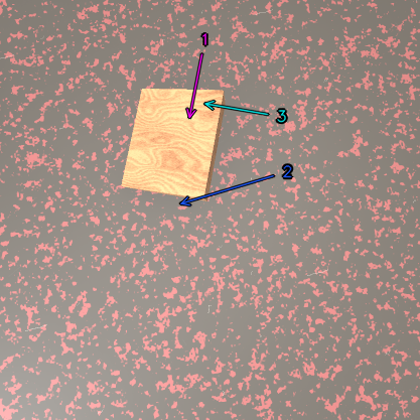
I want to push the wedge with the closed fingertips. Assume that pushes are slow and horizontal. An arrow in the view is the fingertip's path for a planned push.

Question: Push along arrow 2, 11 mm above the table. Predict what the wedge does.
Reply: It slides, and turns clockwise by about 30° (seen from above).
